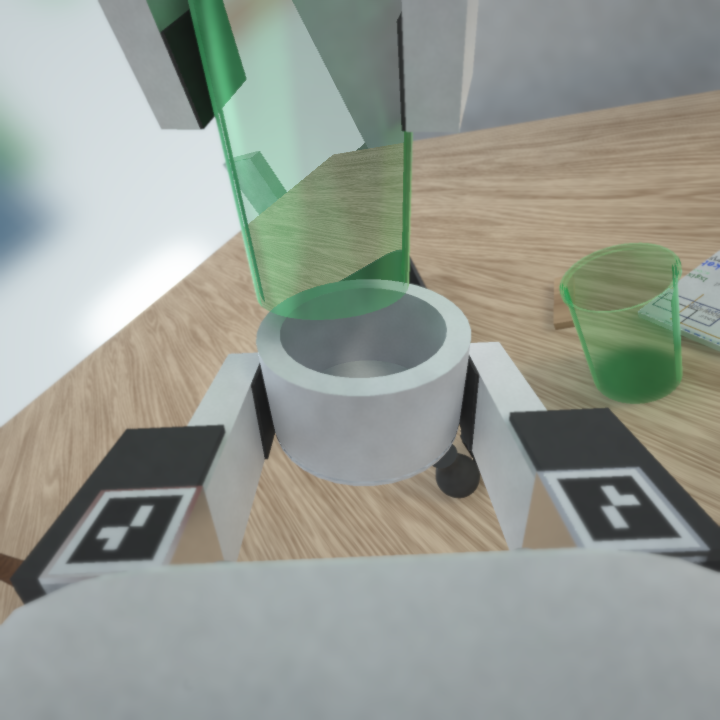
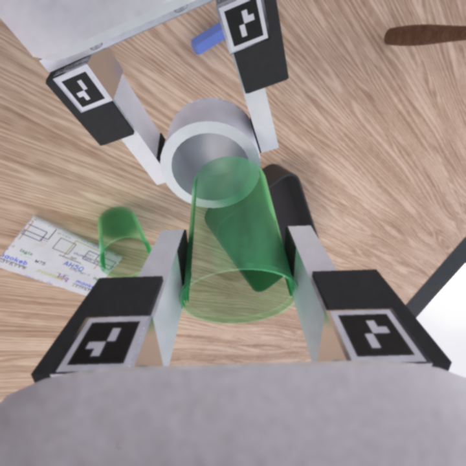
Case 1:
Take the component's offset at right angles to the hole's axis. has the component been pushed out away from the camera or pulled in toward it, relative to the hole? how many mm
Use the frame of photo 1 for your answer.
pushed out away from the camera, 9.7 mm

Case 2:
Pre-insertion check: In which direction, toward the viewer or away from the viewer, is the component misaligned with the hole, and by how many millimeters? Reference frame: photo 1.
Away from the viewer, 9.7 mm

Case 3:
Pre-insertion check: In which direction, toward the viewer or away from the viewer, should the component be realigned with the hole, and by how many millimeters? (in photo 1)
Toward the viewer, 9.7 mm

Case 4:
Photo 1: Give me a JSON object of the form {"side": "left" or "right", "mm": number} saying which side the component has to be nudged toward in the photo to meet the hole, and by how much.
{"side": "right", "mm": 7.2}

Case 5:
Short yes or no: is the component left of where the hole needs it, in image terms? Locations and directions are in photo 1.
Yes

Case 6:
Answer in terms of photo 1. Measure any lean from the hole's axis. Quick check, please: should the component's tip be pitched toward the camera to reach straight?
No
